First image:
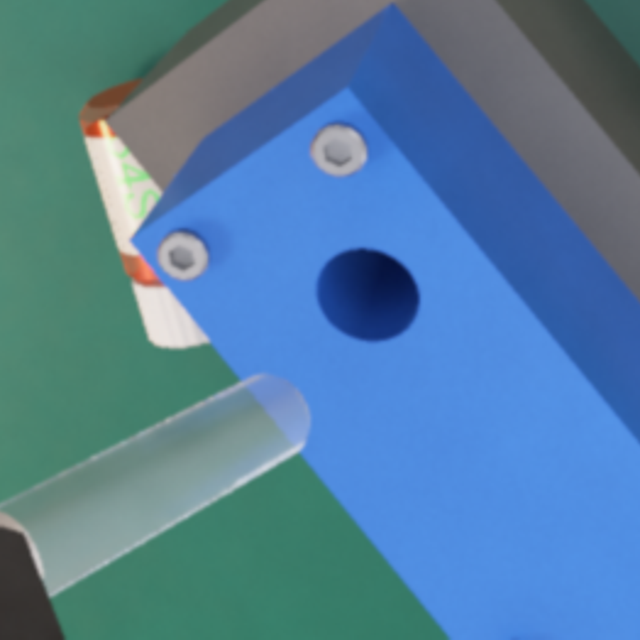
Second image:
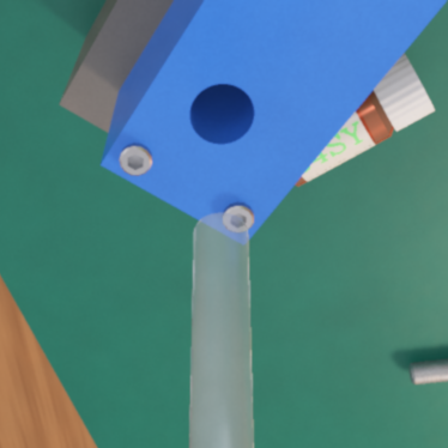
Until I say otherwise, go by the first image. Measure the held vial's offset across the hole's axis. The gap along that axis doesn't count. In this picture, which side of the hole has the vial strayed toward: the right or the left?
It has strayed toward the left.

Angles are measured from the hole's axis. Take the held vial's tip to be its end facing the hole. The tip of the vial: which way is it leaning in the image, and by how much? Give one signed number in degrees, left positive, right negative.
-22°

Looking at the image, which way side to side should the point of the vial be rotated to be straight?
Left
